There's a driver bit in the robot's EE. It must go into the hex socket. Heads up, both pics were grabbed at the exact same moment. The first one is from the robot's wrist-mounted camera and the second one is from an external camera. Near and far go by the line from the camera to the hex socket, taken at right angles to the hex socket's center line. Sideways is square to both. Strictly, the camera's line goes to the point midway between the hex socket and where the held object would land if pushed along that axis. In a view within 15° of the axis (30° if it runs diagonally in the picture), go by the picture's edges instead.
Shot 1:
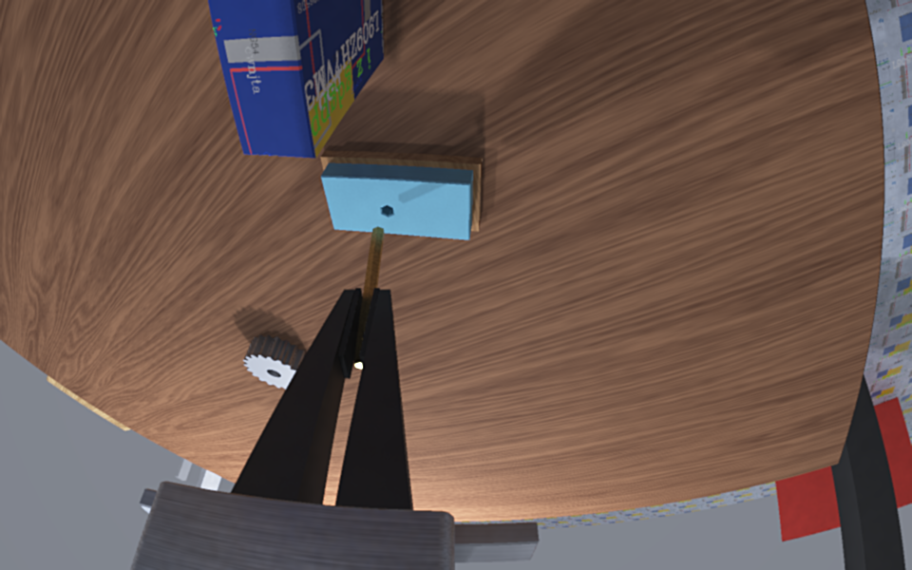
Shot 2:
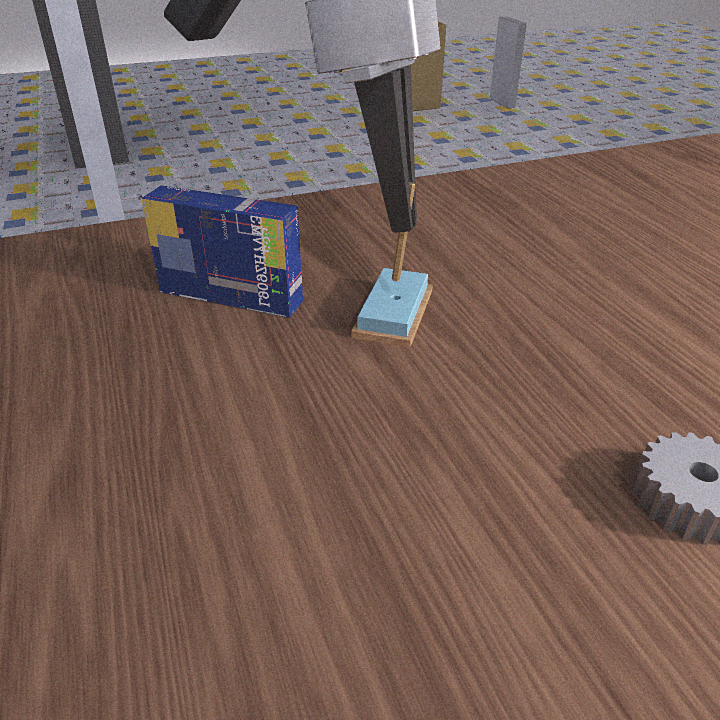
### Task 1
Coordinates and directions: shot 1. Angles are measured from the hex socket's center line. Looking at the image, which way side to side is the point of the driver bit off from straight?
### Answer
Left
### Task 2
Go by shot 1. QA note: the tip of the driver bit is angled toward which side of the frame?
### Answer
Left
